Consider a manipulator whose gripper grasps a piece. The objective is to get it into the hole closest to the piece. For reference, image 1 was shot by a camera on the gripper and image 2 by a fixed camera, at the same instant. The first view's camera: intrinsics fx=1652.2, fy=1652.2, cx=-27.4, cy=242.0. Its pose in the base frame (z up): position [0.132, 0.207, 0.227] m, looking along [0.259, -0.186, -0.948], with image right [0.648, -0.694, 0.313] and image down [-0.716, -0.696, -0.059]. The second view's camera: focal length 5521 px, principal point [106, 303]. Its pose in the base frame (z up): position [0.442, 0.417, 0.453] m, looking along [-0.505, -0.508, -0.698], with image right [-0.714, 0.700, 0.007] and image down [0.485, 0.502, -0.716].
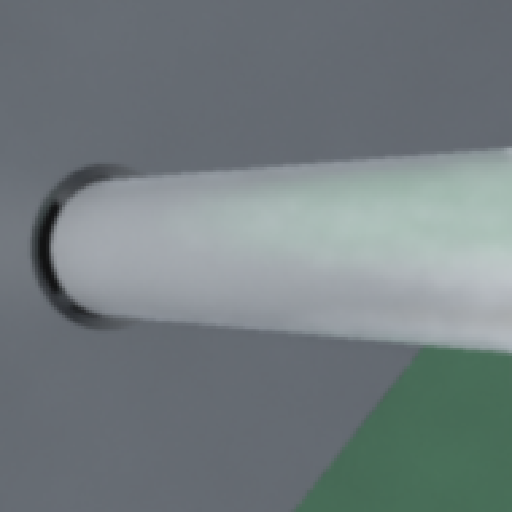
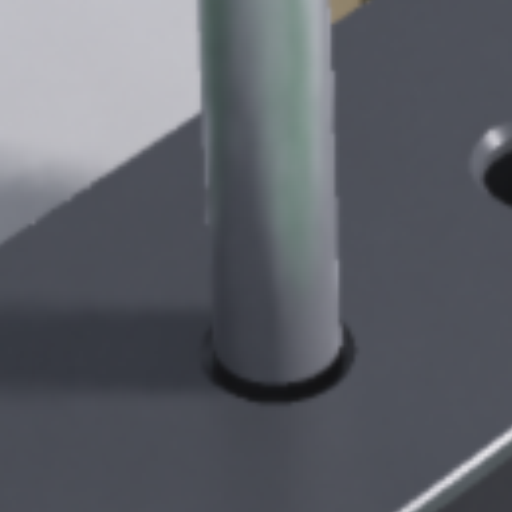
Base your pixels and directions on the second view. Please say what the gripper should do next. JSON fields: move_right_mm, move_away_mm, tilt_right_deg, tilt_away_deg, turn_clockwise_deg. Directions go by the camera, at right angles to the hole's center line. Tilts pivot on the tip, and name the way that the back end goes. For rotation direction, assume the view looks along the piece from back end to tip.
{"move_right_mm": 0.0, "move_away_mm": 0.0, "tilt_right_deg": 0, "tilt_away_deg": 0, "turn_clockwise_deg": 0}
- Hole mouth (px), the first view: [107, 247]
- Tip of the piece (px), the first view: [113, 247]
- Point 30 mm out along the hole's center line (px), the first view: [299, 248]
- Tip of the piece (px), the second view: [277, 341]
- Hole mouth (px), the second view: [277, 351]
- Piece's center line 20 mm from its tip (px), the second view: [270, 174]
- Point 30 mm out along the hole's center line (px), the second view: [266, 97]
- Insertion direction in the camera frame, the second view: [0.05, 0.76, 0.65]
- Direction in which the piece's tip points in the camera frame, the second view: [0.05, 0.76, 0.65]
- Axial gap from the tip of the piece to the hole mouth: 1.2 mm
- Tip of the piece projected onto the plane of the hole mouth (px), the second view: [277, 351]
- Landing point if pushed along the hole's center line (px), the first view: [107, 247]
